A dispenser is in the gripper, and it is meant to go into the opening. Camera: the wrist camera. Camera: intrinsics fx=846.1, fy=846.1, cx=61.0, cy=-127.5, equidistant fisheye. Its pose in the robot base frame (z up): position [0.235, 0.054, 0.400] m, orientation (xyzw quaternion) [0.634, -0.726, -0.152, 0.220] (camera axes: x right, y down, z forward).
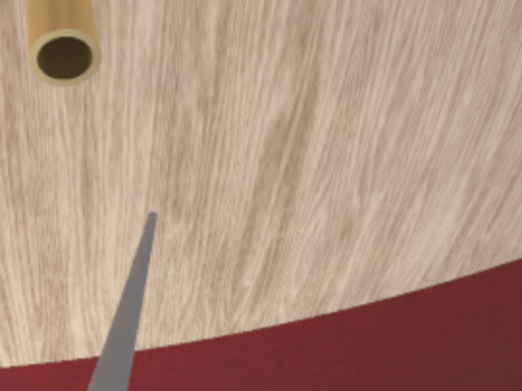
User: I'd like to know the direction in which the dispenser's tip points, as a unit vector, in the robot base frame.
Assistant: [-0.11, -0.36, -0.92]
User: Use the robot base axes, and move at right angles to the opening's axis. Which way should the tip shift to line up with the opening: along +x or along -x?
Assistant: +x
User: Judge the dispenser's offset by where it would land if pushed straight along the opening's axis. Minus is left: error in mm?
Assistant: 10 mm
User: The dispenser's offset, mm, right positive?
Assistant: 10 mm
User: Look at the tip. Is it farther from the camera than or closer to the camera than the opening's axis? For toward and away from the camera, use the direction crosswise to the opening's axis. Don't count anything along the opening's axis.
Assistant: Farther
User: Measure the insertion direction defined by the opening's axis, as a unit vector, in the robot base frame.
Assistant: [-0.08, -0.06, -1.00]
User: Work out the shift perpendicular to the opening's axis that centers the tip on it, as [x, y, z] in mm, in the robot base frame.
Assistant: [6.1, 9.7, -1.0]
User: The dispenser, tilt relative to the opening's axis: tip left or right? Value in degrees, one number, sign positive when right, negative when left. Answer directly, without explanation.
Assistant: 18
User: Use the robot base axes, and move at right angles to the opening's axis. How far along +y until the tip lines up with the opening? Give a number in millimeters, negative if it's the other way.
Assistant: 10
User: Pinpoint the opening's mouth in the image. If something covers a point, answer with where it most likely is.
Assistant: (64, 58)
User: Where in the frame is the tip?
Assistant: (153, 214)
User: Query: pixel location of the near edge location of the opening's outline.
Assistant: (60, 36)
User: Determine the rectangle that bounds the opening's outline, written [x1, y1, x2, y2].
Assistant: [36, 36, 92, 79]
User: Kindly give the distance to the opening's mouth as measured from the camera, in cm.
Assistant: 13.9 cm
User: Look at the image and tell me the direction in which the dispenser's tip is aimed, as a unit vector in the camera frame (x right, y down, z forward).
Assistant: [0.25, -0.42, 0.87]
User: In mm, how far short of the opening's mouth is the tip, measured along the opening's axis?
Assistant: 30 mm
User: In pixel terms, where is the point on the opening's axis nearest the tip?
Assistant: (79, 195)
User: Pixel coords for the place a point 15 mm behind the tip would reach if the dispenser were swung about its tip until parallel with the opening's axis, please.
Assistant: (169, 299)
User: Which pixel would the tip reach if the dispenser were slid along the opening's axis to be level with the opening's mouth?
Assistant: (126, 79)
